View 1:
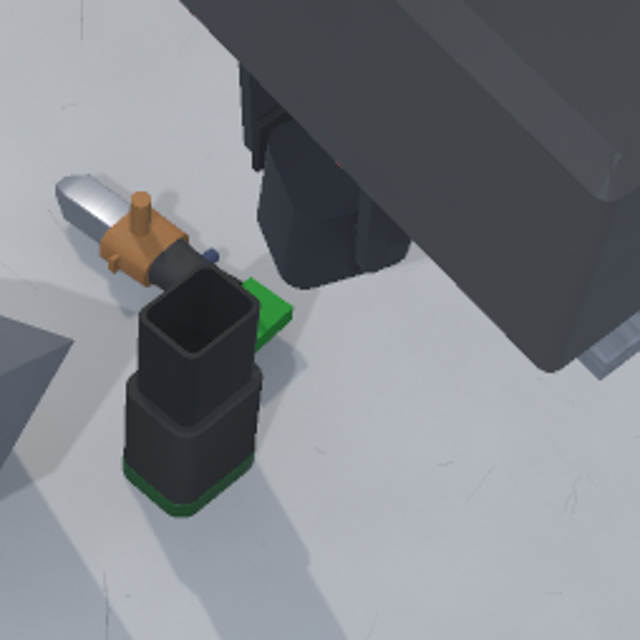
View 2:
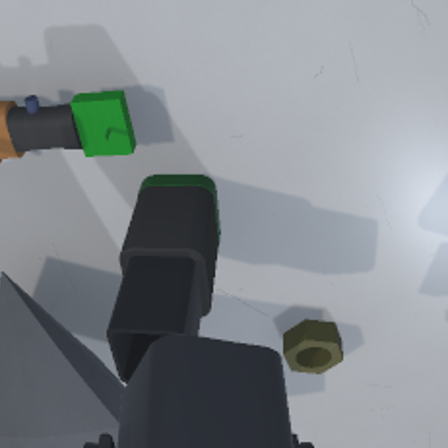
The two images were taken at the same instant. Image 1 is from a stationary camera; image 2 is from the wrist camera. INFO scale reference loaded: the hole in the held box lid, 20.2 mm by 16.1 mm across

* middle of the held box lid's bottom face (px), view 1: [332, 231]
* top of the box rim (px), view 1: [199, 309]
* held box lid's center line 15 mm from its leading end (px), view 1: [343, 182]
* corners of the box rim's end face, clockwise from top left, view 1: [133, 314], [207, 258], [265, 304], [191, 363]
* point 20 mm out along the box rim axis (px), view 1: [205, 237]
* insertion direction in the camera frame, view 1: [0.00, 0.48, 0.88]
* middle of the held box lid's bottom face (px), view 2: [198, 380]
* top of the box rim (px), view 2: [150, 359]
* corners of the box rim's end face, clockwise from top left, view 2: [104, 327], [182, 331], [192, 388], [121, 384]
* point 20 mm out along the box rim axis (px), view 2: [131, 443]
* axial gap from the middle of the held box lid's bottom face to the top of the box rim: 17.7 mm
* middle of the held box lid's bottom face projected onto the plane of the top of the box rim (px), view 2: [209, 299]
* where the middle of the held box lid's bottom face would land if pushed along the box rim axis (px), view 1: [322, 295]
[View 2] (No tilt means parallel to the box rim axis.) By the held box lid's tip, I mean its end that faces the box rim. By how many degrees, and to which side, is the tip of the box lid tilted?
7° to the left
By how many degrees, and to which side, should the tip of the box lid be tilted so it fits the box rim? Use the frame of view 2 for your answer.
7° to the right
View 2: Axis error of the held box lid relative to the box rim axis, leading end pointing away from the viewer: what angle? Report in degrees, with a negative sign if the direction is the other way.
-4
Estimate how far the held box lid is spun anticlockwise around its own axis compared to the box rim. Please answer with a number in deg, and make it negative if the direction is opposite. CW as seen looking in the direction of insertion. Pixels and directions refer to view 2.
-25
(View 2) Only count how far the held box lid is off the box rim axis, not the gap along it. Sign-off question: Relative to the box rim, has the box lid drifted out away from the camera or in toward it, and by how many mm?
In toward the camera, 20.9 mm
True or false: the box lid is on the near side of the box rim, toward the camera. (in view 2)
True
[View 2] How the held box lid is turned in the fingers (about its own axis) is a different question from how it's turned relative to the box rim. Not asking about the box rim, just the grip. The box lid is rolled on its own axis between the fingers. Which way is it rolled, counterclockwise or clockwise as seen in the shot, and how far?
Clockwise, 20°
